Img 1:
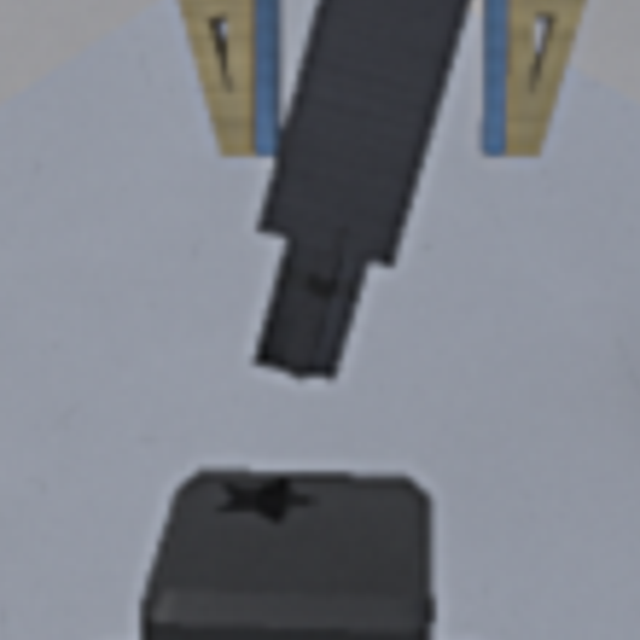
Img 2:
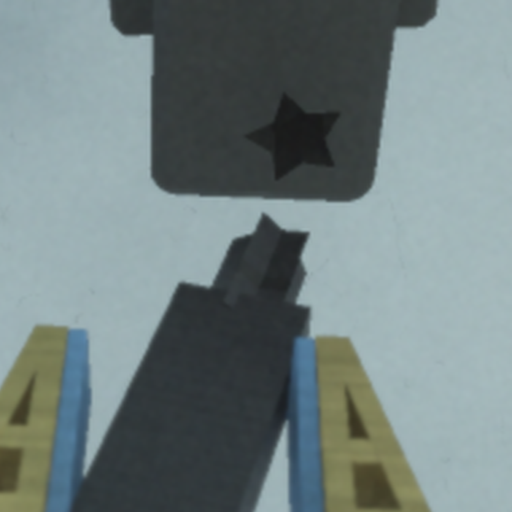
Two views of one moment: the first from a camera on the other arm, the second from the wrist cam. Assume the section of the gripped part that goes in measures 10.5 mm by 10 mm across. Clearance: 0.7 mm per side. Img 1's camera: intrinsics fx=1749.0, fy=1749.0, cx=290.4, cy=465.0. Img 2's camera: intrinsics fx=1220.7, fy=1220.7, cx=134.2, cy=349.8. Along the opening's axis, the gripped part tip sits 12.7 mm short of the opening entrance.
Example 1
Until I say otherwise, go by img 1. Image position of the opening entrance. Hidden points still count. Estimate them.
(264, 499)
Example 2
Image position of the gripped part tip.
(290, 368)
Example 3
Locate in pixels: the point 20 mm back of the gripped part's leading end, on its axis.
(336, 201)
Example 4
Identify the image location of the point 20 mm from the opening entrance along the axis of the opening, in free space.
(264, 333)
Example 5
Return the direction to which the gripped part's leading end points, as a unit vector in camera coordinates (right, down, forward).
[-0.26, 0.92, 0.29]
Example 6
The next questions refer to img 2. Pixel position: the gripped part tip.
(274, 245)
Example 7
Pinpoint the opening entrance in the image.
(295, 138)
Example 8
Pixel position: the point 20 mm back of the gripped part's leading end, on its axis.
(232, 348)
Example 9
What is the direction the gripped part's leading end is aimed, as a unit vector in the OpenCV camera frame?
[0.33, -0.66, 0.68]
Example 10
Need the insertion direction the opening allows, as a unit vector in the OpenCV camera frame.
[0.08, -0.60, 0.80]
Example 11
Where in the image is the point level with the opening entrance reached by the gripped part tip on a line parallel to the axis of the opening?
(273, 196)
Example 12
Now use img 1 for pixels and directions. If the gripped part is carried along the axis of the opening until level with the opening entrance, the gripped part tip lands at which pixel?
(290, 468)
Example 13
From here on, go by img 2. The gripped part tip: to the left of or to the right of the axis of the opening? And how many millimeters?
3 mm left
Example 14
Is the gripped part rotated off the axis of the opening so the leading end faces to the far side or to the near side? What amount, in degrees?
5° to the near side
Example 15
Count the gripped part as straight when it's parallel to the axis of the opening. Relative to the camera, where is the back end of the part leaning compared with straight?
Away from the camera
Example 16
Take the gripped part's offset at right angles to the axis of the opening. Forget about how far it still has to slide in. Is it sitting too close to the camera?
No
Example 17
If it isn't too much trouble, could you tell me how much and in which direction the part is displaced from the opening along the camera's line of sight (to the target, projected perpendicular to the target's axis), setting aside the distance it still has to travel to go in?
8 mm away from the camera
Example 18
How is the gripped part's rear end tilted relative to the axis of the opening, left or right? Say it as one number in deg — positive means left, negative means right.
15
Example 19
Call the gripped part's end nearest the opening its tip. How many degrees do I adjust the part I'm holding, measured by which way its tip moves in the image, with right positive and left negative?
-15°
